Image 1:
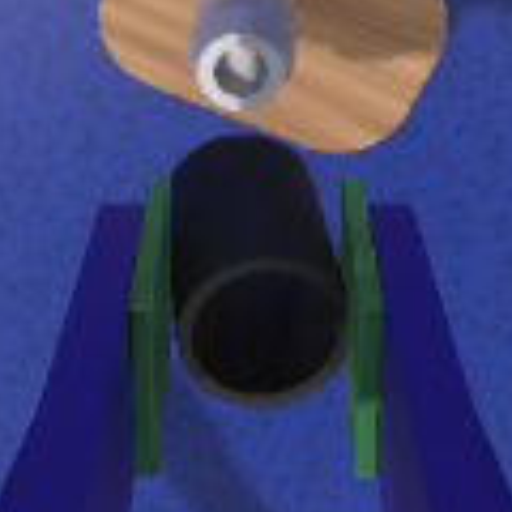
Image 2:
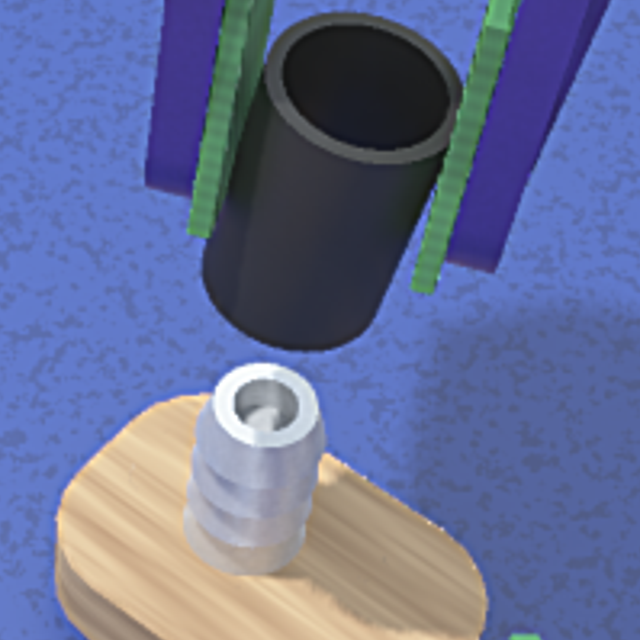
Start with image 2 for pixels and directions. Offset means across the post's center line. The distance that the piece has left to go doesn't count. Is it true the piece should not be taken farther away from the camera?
No

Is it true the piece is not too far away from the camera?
Yes

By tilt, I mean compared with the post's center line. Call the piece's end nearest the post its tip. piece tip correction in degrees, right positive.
7.2
